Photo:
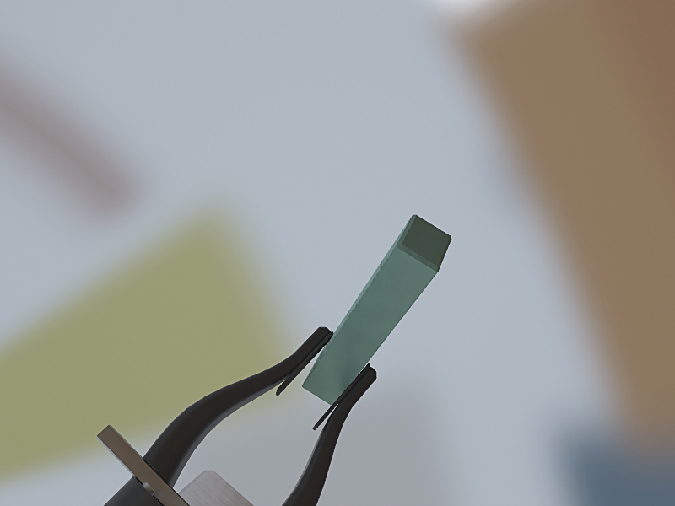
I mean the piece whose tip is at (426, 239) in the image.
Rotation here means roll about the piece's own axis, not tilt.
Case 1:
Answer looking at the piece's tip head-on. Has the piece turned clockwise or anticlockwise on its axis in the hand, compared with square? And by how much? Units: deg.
anticlockwise, 12°
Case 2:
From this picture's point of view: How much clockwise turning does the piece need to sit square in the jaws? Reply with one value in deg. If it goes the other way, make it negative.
12
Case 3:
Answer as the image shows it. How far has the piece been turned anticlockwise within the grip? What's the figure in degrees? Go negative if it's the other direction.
12
